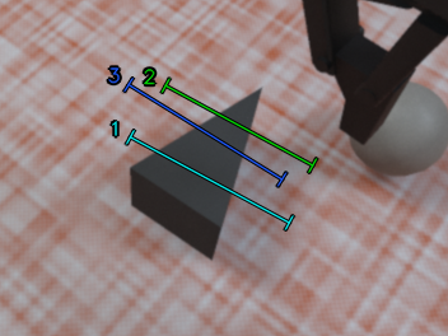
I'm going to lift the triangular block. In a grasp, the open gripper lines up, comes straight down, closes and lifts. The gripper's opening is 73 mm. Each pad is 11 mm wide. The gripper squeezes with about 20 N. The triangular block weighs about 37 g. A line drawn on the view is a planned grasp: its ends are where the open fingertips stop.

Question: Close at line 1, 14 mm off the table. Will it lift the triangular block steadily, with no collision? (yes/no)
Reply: yes
